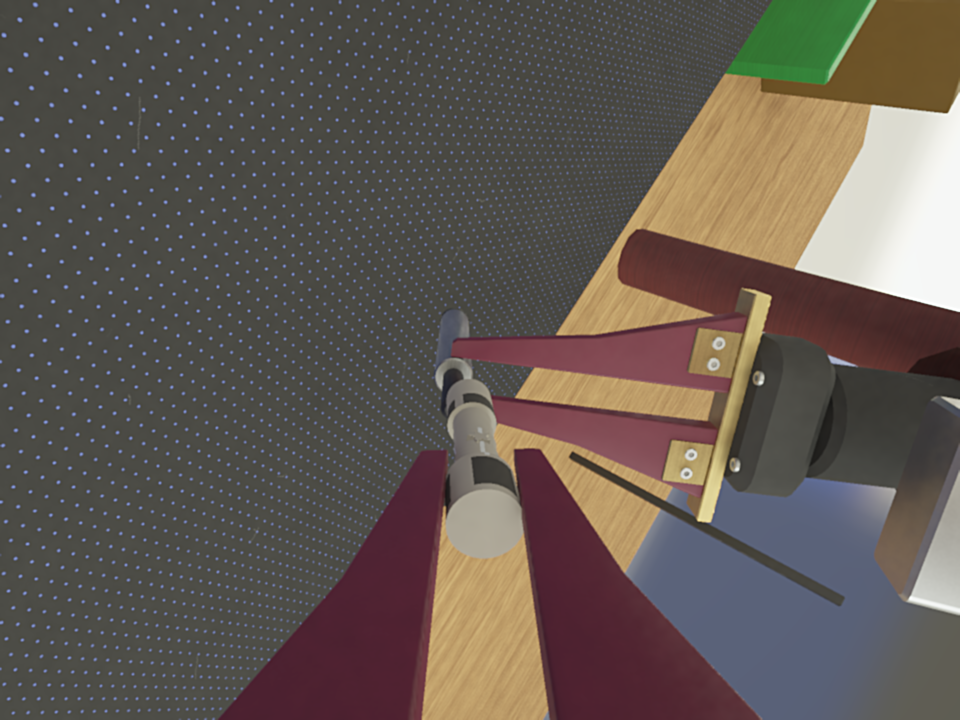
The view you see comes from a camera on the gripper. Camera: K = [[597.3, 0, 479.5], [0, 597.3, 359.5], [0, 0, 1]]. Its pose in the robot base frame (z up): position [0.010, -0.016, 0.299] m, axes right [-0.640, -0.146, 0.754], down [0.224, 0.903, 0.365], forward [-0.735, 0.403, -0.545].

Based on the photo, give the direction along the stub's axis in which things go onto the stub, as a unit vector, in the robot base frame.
[-0.74, 0.14, -0.65]
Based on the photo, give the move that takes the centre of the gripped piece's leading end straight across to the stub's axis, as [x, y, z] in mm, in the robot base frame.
[3.4, 4.6, -2.9]
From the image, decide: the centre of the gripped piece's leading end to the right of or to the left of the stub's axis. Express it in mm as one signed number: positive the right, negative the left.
+5.1
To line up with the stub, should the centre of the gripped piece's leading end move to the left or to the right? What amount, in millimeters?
Left, 5.1 mm
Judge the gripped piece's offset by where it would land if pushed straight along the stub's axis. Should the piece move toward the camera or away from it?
away
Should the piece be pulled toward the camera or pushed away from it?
pushed
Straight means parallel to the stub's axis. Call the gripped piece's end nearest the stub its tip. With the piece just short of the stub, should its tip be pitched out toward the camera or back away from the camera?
Back away from the camera
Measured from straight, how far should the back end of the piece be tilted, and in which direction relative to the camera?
2°, toward the camera
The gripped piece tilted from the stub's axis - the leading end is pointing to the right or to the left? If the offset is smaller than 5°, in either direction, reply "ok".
ok
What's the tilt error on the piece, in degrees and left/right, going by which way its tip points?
2° left
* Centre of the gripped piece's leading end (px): (468, 399)
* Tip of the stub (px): (452, 410)
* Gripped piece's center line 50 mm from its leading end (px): (479, 477)
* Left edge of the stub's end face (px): (445, 410)
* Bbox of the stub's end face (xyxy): [445, 403, 460, 417]
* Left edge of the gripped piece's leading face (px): (446, 399)
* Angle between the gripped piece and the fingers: 5°
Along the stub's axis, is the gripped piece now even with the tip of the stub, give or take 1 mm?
Yes
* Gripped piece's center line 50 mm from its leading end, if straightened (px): (472, 472)
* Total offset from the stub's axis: 6.4 mm
